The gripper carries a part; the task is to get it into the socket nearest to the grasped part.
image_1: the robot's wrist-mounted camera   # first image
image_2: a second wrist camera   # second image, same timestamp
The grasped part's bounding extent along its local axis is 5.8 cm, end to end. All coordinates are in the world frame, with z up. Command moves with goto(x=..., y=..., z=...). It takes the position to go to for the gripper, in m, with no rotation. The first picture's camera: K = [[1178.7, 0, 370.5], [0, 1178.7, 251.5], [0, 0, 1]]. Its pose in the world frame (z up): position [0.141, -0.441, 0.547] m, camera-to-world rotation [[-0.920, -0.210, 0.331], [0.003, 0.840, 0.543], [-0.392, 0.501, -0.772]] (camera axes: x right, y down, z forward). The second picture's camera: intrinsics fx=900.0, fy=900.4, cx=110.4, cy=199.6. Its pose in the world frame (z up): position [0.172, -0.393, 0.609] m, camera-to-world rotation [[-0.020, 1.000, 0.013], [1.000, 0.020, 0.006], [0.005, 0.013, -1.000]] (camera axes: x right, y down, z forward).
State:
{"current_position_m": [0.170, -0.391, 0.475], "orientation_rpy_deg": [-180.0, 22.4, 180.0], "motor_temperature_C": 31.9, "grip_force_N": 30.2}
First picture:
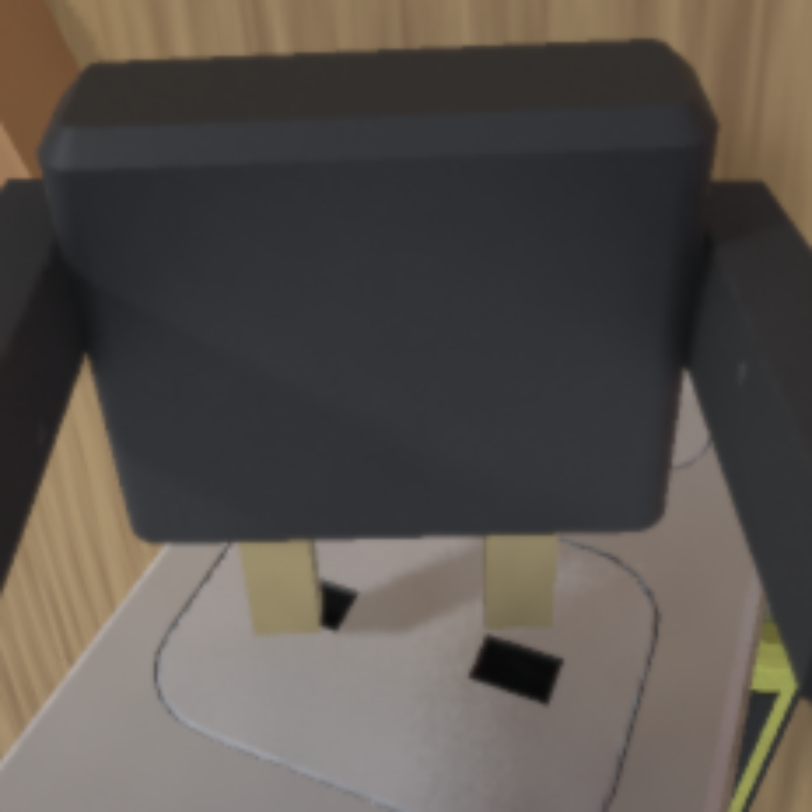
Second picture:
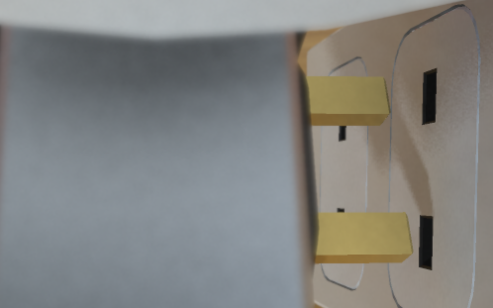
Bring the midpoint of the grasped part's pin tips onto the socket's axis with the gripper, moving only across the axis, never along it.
goto(x=0.170, y=-0.391, z=0.472)

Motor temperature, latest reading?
31.9 C
